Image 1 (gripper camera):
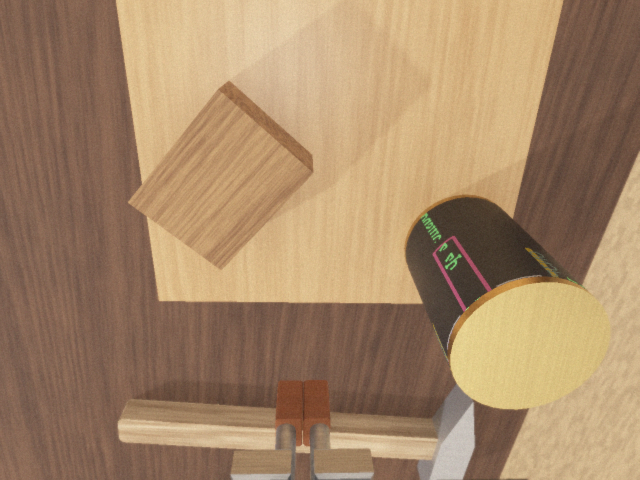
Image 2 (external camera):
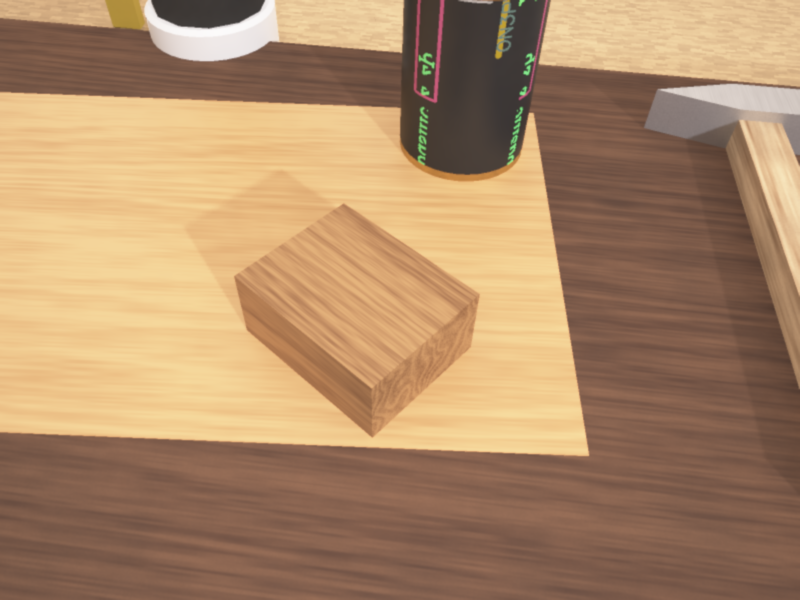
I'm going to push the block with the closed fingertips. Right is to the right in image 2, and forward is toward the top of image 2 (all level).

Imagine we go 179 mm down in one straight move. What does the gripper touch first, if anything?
The table
